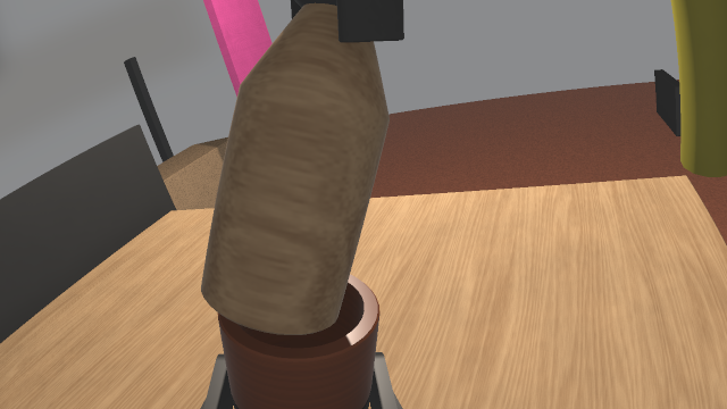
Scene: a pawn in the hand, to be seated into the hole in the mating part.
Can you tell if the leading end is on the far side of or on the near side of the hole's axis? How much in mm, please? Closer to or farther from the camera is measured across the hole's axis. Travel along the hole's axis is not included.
near side, 4 mm

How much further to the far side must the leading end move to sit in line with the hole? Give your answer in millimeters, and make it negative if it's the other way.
+4

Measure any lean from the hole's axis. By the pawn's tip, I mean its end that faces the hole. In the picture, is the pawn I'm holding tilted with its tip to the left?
Yes

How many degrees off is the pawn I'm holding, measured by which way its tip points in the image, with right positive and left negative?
-14°

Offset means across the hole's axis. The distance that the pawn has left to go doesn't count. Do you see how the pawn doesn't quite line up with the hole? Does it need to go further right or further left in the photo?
It needs to go further right.

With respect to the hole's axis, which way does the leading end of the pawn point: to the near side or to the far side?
near side

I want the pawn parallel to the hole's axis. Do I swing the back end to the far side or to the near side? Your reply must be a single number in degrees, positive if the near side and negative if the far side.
+11

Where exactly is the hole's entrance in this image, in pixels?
[298, 304]

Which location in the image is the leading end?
[269, 300]

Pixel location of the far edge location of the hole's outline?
[295, 269]

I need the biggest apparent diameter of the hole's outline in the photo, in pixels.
131 px

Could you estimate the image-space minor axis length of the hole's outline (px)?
78 px

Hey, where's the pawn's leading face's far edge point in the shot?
[268, 275]

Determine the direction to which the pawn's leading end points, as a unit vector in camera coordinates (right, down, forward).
[-0.23, 0.96, 0.16]

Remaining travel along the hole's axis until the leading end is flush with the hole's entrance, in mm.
4 mm

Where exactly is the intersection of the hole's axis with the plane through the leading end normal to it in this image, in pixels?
[298, 286]

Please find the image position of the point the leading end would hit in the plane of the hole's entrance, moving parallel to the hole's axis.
[271, 317]
